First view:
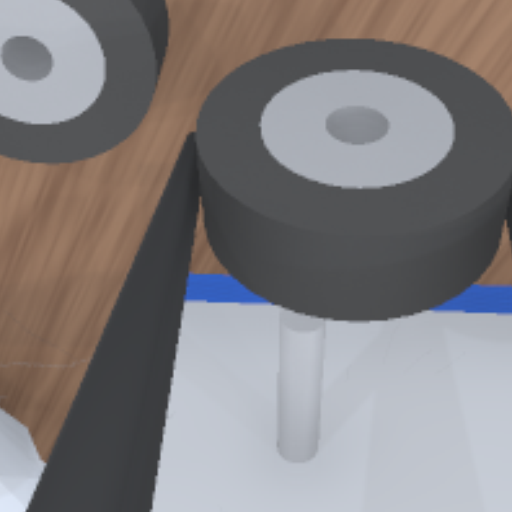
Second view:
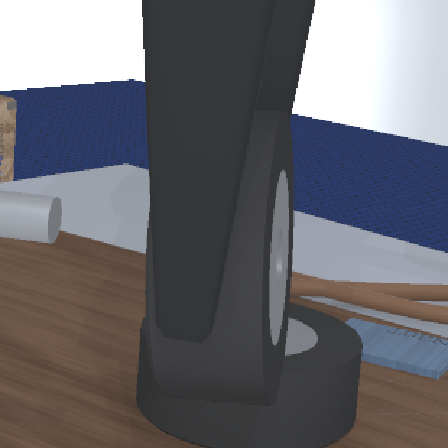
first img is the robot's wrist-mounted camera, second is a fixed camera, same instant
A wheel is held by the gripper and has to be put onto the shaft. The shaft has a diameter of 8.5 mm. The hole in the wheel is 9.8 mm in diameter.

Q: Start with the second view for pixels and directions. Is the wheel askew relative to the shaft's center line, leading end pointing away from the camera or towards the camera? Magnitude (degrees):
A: 0°
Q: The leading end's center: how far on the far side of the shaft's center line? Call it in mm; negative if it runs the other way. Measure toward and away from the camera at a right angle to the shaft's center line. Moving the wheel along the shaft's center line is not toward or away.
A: -7
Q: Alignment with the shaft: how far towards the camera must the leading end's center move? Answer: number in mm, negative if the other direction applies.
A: -7
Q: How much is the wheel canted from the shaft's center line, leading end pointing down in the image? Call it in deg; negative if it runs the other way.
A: 4
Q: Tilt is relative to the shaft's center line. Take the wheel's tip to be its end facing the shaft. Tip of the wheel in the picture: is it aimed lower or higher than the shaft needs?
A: lower
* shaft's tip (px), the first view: [303, 315]
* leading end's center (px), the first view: [352, 212]
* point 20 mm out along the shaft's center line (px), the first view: [306, 231]
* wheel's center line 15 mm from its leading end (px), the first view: [356, 140]
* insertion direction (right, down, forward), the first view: [-0.04, 0.77, 0.63]
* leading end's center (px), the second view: [174, 251]
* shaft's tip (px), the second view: [54, 220]
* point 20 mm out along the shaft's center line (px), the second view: [162, 233]
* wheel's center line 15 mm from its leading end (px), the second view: [261, 256]
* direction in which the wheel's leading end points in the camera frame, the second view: [-0.98, -0.04, 0.20]
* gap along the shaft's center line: 24 mm
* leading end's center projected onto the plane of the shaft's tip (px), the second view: [41, 234]
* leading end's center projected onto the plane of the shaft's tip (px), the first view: [344, 314]
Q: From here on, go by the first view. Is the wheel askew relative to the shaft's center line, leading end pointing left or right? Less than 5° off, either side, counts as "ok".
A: ok
